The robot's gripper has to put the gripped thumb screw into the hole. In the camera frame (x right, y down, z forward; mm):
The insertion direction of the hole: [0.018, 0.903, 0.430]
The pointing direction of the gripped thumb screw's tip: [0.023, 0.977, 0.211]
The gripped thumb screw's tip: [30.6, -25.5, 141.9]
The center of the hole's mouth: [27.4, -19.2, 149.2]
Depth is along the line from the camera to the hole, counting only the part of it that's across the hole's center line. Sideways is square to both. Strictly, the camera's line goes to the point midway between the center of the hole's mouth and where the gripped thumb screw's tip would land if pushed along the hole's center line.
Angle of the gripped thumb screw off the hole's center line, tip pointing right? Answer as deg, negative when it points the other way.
3

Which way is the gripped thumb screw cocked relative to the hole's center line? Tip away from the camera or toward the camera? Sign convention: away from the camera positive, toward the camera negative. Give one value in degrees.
-13

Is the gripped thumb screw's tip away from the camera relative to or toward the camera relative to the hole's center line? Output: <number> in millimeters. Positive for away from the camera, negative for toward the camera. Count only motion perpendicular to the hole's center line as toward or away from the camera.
-3

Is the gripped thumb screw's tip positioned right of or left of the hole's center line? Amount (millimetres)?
right, 4 mm
